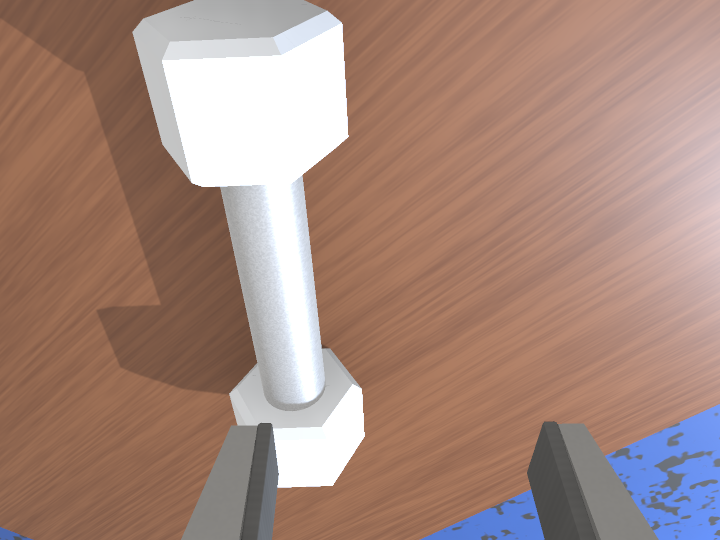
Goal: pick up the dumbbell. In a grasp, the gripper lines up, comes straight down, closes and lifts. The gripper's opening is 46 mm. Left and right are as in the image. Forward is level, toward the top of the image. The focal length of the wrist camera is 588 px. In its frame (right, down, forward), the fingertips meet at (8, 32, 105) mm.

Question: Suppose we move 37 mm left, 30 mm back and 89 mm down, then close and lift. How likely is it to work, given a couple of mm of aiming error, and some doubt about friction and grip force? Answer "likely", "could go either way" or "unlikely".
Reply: could go either way
